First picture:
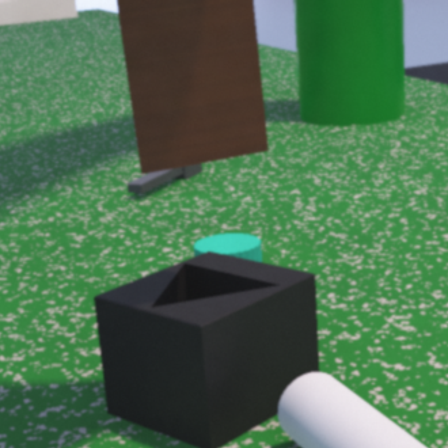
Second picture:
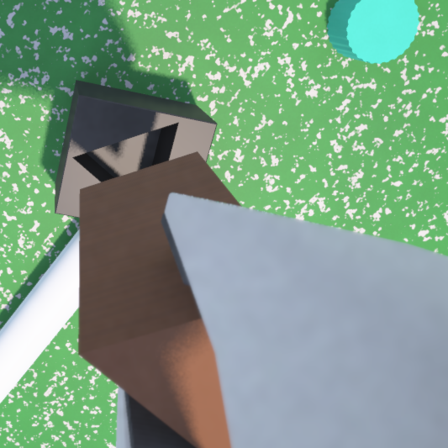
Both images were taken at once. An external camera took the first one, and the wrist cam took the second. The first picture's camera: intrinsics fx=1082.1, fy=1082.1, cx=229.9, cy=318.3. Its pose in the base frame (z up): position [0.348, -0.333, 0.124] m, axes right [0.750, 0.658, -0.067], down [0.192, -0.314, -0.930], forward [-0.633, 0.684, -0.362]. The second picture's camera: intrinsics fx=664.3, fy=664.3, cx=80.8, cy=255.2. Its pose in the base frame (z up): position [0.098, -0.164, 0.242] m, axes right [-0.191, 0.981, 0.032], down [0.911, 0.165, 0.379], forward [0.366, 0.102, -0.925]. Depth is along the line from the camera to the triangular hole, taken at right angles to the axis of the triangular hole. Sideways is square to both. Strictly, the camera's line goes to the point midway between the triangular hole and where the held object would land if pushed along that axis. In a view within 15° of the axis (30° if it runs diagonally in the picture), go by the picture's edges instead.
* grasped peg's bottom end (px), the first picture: (195, 155)
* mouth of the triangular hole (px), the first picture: (205, 284)
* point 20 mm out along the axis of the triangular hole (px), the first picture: (199, 215)
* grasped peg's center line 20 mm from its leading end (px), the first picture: (185, 79)
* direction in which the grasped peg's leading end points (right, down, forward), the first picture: [0.11, 0.92, 0.37]
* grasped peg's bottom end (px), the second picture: (147, 202)
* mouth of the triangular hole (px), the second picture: (134, 169)
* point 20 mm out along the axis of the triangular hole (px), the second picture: (141, 186)
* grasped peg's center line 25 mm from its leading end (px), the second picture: (157, 230)
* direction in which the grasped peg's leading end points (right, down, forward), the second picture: [0.00, -0.35, 0.94]
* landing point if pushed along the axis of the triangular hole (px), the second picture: (134, 169)
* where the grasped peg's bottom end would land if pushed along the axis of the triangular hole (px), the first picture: (205, 284)

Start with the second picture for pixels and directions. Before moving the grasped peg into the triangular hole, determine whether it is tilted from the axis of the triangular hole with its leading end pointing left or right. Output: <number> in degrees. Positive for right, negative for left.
1

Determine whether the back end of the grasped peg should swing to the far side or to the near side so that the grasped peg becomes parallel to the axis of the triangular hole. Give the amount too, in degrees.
2° to the far side

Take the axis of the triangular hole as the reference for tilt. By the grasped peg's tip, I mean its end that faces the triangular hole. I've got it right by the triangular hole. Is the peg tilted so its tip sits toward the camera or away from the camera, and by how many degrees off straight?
Tip away from the camera, 2°

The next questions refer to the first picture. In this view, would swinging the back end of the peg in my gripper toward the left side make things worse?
Yes
